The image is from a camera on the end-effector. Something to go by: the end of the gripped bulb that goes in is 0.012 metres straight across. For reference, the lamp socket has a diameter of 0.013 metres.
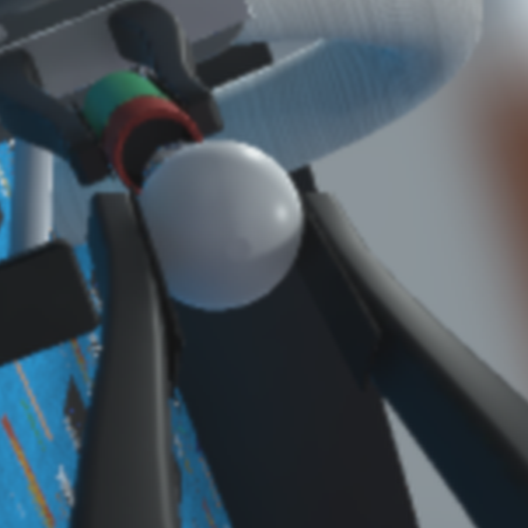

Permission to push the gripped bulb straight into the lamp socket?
Yes. It's lined up and straight, so push it straight in.
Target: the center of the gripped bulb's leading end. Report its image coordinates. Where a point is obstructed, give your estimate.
[179, 178]
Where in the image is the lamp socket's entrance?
[159, 155]
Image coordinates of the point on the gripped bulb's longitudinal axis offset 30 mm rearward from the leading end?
[225, 234]
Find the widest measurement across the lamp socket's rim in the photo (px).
78 px
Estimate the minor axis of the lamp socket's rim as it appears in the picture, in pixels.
73 px
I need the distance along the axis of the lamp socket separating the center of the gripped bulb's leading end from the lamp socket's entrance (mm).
16 mm
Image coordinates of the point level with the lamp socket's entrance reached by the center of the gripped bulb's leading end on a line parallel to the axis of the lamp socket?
[159, 155]
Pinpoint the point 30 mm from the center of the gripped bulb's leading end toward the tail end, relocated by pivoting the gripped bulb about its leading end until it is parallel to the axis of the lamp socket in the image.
[225, 234]
